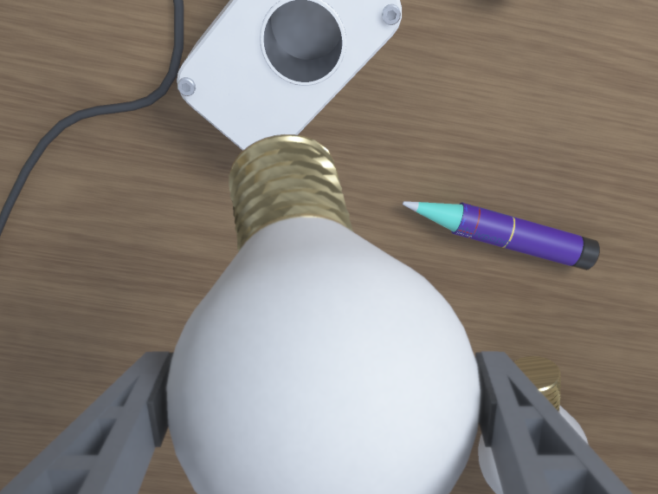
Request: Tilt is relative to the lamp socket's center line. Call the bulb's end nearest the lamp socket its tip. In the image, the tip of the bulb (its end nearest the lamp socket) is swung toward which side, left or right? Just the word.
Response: left

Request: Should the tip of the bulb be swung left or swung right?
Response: It should be swung right.

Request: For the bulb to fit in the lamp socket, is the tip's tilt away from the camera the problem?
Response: No

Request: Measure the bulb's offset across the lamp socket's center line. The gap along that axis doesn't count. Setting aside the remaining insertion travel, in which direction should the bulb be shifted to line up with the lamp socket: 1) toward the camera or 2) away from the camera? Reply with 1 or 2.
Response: 1

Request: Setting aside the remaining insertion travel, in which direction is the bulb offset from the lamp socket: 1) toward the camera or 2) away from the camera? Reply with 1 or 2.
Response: 2

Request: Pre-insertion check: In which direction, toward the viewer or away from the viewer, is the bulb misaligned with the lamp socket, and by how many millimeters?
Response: Away from the viewer, 4.6 mm

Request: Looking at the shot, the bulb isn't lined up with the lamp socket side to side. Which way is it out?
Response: Right

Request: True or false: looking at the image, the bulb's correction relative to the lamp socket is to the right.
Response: False

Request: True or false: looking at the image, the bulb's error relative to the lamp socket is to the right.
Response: True
